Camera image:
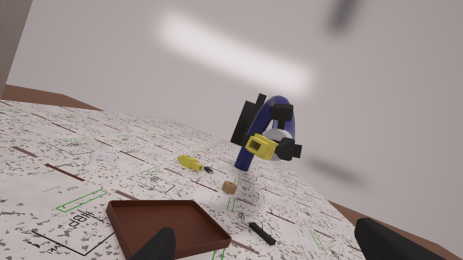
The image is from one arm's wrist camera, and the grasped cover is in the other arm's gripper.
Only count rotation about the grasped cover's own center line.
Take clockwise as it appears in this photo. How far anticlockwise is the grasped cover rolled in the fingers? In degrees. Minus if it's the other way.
-17
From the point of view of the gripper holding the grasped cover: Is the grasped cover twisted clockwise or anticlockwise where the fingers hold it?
Anticlockwise
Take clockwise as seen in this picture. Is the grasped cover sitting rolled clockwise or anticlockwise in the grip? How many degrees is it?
Clockwise, 17°
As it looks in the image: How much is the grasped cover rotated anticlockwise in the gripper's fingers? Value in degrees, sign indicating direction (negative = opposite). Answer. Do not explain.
-17
